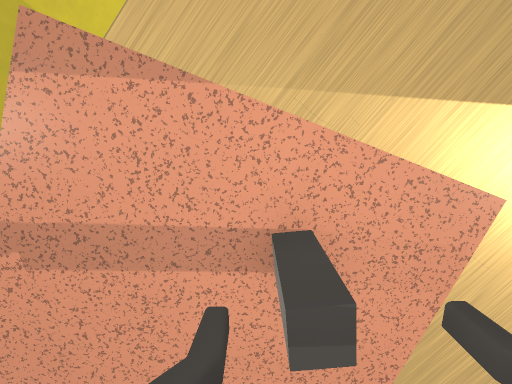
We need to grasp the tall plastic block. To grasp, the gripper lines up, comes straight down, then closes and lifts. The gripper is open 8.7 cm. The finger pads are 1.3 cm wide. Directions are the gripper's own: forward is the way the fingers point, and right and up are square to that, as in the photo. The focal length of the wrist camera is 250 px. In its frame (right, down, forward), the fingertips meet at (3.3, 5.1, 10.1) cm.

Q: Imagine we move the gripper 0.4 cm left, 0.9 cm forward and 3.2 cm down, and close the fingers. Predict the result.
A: The fingers miss it, and close on air.

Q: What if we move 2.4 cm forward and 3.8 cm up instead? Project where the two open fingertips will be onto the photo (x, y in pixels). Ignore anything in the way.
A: (230, 212) and (417, 208)

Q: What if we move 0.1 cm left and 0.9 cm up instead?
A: (224, 300) and (443, 295)
